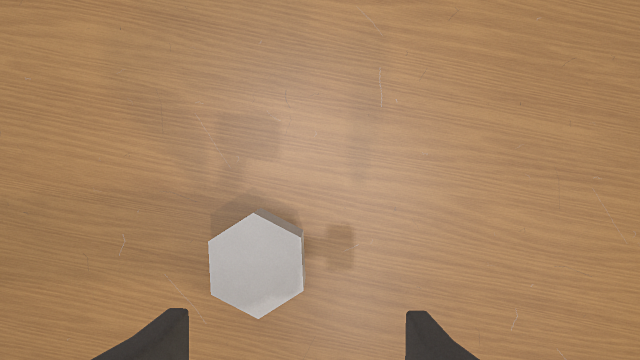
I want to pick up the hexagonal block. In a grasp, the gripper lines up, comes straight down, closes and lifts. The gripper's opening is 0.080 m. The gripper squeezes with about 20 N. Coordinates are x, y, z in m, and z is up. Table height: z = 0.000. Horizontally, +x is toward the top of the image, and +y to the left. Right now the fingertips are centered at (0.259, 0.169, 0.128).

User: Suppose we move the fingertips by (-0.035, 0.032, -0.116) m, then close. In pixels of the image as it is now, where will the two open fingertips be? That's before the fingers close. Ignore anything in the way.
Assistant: (200, 315) and (319, 316)

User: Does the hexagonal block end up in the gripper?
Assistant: No.

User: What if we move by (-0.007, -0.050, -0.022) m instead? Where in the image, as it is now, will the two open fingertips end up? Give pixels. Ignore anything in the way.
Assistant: (324, 332) and (512, 334)
